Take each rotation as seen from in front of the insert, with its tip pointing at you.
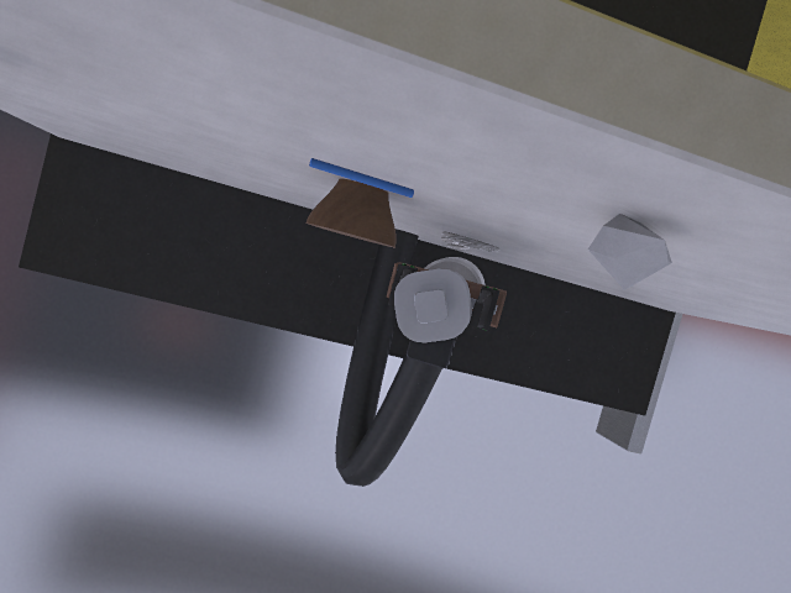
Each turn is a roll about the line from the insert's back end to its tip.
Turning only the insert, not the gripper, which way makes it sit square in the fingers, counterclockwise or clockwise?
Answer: Clockwise
